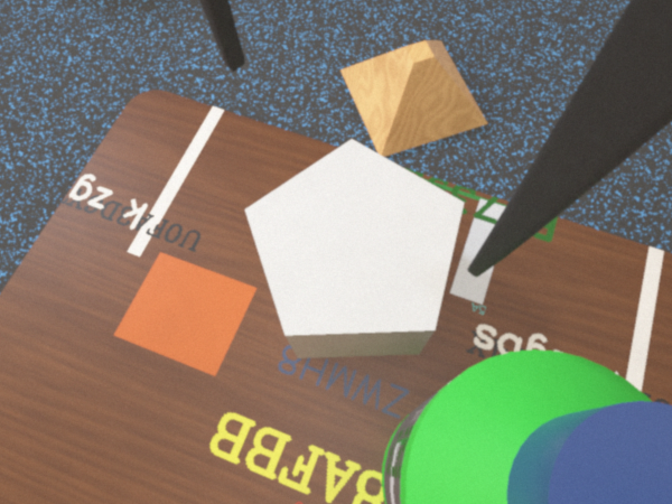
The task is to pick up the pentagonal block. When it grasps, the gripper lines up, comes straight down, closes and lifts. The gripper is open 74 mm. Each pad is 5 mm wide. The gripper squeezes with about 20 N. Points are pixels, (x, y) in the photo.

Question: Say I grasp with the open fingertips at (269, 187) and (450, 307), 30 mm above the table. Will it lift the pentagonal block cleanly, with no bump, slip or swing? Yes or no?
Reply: Yes
